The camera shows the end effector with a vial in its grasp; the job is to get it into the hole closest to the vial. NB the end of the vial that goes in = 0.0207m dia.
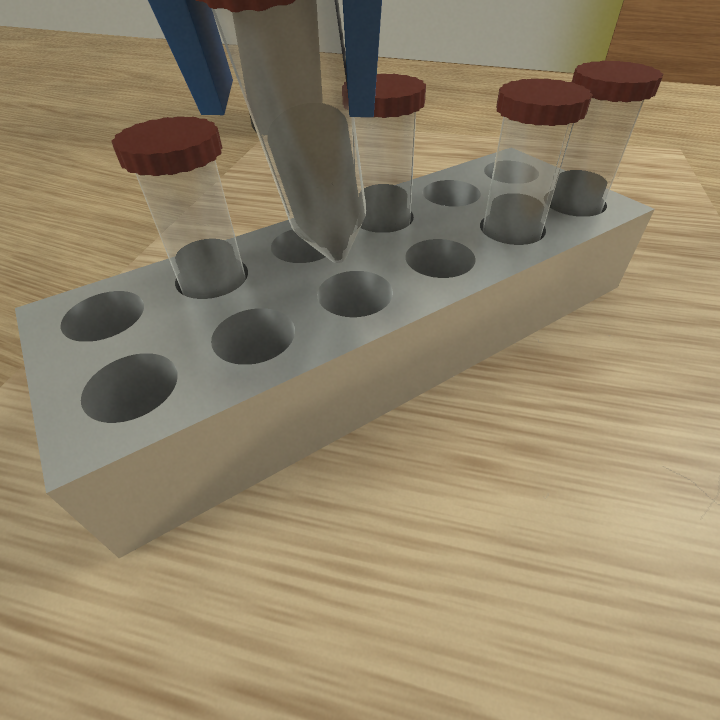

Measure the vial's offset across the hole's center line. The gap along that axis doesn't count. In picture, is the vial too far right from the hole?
No
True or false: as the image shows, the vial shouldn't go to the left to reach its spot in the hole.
True
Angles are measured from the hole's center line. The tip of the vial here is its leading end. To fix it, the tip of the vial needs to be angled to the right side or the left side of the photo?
It needs to be angled to the left side.
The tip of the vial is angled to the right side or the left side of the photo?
It is angled to the right side.
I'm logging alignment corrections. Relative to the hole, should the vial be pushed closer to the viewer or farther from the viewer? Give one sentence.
It should be pushed closer to the viewer.
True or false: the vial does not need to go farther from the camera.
True
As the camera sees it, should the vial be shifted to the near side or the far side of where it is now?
the near side
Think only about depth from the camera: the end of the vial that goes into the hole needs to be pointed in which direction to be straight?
Toward the camera
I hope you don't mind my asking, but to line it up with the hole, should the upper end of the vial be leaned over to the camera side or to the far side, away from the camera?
Far side
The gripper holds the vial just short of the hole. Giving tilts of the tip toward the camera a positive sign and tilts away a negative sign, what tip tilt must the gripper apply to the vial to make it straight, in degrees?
+19.3°
